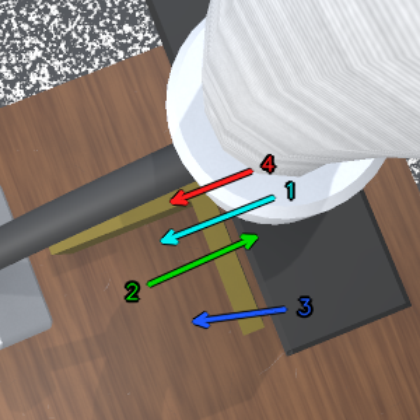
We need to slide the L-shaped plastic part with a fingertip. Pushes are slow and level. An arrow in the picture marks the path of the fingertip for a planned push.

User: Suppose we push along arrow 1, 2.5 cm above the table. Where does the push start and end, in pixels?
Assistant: From (272, 197) to (163, 241)

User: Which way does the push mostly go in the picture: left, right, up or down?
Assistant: left

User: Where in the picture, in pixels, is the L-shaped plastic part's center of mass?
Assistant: (177, 236)

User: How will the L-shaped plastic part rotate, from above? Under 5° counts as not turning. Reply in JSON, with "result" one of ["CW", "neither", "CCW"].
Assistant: {"result": "neither"}
